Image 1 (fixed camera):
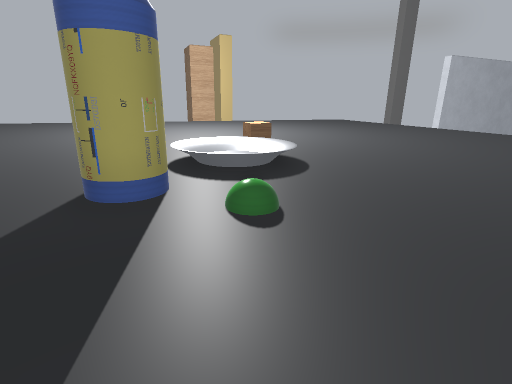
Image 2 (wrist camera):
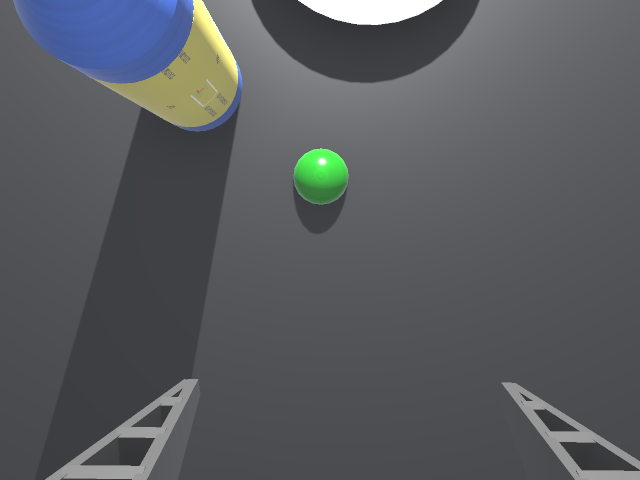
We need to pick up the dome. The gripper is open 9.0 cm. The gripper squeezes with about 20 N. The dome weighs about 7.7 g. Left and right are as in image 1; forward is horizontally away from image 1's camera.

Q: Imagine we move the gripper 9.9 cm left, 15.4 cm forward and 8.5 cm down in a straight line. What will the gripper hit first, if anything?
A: The bottle
